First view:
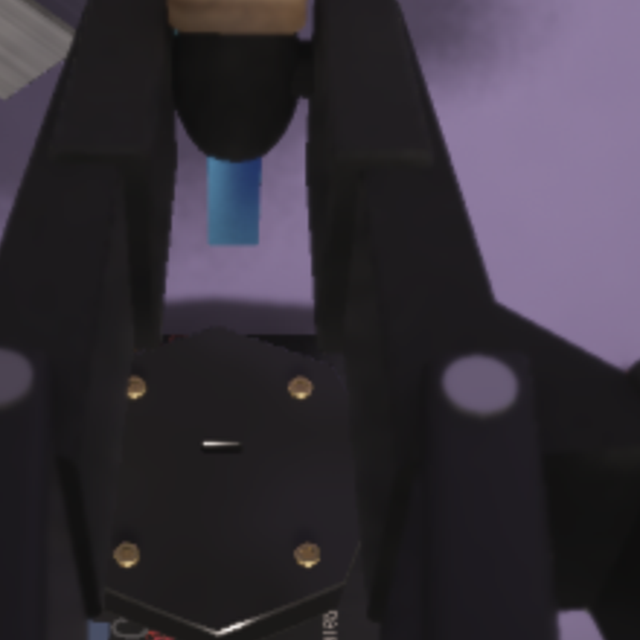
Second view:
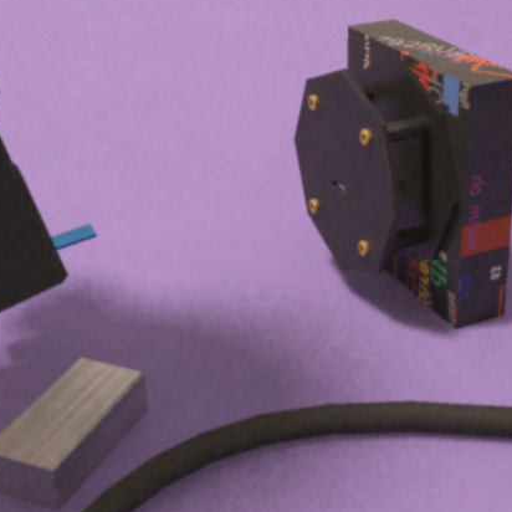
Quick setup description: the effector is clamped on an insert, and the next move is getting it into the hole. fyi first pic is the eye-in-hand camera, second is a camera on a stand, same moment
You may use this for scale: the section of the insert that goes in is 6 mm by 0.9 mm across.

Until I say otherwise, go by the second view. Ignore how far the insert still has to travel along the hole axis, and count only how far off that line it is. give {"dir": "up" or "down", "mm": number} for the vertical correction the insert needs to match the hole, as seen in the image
{"dir": "down", "mm": 2}
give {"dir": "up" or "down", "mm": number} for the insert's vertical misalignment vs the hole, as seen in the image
{"dir": "up", "mm": 2}
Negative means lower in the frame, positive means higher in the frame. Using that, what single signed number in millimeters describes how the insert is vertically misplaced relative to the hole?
+2 mm
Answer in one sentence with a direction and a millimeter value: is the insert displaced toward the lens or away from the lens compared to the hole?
It is displaced 1 mm away from the lens.
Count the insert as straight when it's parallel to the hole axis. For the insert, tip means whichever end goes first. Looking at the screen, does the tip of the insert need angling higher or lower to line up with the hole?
Lower
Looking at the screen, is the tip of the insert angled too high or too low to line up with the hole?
Too high
